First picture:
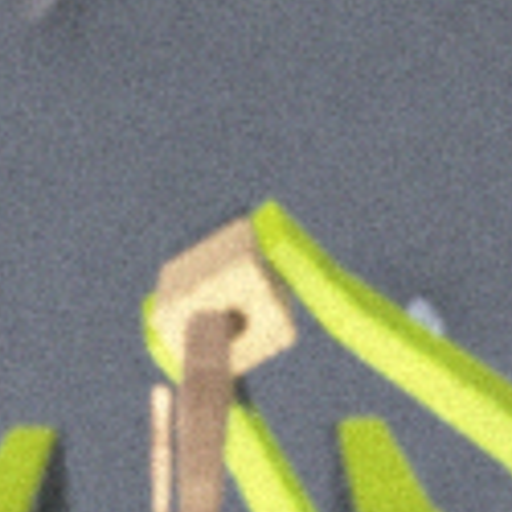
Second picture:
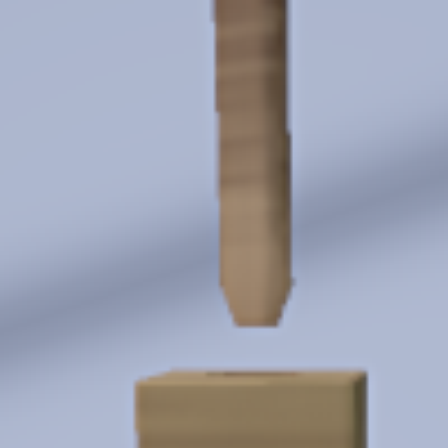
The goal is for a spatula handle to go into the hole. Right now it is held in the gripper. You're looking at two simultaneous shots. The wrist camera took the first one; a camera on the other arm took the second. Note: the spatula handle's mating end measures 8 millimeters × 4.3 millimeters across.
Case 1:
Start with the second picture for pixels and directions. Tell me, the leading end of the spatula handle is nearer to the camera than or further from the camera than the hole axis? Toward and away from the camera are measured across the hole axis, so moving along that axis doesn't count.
further
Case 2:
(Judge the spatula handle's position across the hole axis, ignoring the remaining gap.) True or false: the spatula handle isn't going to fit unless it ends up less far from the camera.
True
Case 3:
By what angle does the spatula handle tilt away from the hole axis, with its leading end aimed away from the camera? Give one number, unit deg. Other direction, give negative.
0
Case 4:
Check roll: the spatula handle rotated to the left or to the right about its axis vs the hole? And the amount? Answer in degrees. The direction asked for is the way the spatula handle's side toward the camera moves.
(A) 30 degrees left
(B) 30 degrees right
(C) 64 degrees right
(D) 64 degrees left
A
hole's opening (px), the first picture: (224, 328)
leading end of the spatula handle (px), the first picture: (208, 315)
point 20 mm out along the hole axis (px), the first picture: (224, 363)
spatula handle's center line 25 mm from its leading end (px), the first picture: (206, 360)
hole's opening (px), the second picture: (255, 374)
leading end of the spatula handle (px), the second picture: (257, 326)
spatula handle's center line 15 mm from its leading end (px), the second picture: (253, 173)
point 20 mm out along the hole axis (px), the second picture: (250, 164)
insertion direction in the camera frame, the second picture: [0.02, 0.98, 0.19]
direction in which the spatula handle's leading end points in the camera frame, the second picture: [0.02, 0.98, 0.19]
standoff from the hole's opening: 4.5 mm
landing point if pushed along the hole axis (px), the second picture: (257, 371)
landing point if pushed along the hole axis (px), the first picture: (208, 308)
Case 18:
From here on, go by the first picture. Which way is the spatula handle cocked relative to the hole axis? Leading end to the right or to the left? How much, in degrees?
0 degrees
